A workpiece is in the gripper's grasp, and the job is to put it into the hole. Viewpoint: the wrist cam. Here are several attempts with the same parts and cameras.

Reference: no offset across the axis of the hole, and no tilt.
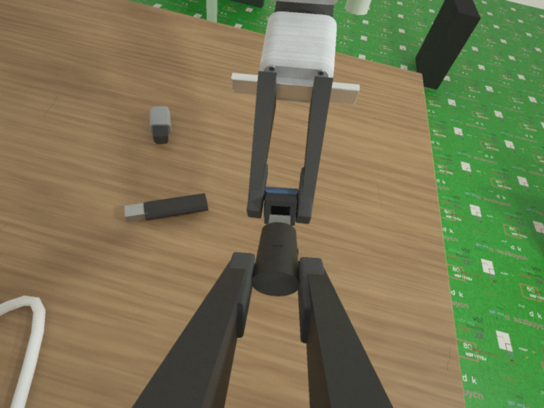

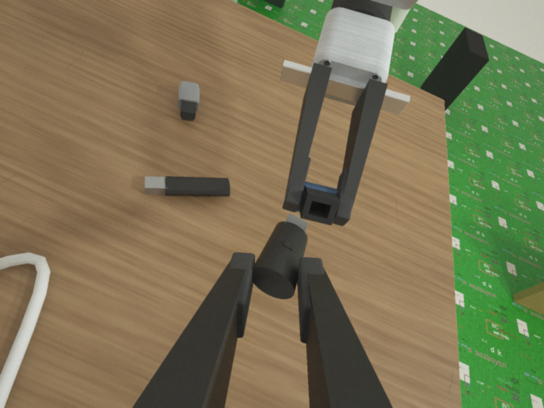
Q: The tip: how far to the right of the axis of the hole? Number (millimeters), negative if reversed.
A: -14.8
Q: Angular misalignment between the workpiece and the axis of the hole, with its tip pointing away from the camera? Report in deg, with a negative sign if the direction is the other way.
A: +2
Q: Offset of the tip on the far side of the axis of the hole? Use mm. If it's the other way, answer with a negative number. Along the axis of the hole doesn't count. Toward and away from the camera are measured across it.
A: +1.3
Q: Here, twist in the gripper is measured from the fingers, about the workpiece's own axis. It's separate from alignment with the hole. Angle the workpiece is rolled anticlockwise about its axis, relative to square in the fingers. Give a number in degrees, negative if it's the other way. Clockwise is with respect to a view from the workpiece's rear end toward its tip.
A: -24
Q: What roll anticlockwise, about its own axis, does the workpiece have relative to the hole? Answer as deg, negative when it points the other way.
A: -14

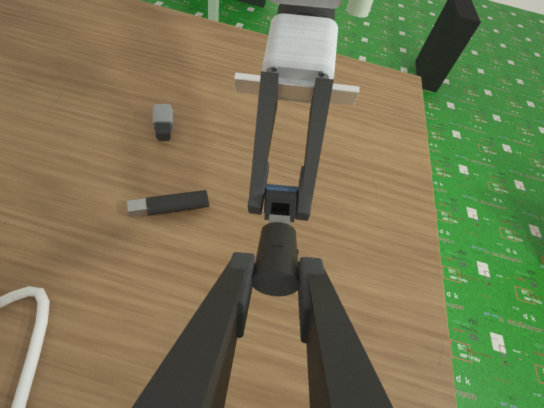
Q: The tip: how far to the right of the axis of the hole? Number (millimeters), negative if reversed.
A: -0.1
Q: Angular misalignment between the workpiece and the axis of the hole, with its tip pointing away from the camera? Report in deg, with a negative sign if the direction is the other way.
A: 0
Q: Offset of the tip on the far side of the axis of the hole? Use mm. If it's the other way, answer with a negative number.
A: 0.0
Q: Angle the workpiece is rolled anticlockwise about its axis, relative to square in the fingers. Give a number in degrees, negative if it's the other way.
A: -1
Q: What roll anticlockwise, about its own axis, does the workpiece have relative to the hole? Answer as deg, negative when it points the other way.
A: 0

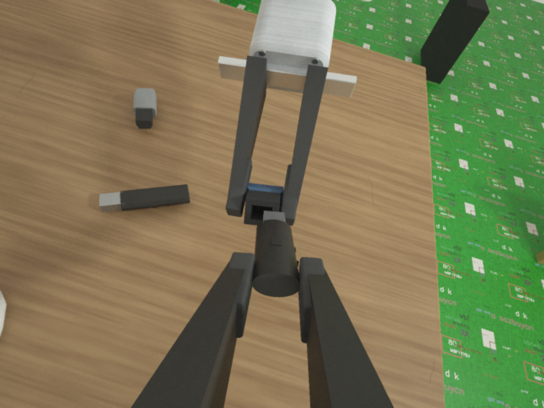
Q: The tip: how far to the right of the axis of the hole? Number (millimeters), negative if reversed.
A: +7.0
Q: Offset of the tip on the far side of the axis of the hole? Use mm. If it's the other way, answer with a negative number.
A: +1.3
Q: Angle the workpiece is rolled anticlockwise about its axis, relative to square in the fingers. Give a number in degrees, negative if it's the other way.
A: -2
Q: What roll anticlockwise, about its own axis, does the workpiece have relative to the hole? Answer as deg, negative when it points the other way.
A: +1
